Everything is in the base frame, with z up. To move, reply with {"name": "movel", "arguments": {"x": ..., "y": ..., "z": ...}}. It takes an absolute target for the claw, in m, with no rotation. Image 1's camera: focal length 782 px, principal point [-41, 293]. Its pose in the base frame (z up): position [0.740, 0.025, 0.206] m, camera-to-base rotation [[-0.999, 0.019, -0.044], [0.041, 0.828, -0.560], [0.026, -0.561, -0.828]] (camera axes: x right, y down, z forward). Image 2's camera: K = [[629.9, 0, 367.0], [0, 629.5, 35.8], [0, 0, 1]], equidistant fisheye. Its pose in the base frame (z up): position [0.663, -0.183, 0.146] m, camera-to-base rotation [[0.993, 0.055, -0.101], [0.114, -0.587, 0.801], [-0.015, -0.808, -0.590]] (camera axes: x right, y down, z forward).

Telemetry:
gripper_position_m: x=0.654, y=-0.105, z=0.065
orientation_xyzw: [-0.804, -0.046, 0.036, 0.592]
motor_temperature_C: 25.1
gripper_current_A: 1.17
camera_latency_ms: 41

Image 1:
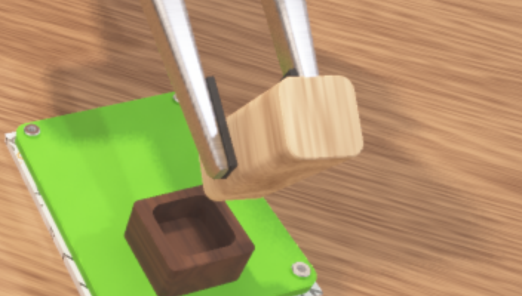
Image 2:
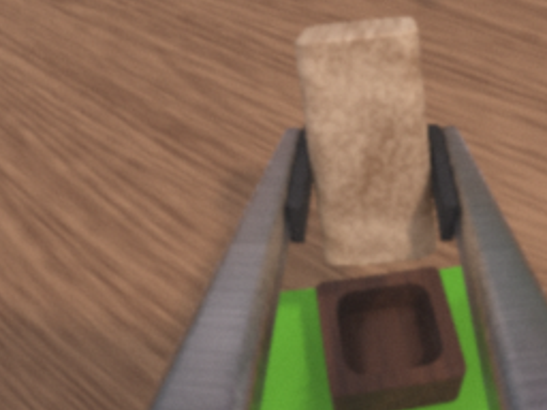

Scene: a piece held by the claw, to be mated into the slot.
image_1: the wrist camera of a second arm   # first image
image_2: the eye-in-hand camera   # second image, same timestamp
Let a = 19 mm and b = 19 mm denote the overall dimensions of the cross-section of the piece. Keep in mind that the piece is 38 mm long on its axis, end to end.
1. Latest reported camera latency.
41 ms
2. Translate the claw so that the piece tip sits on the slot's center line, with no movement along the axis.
{"name": "movel", "arguments": {"x": 0.656, "y": -0.108, "z": 0.065}}
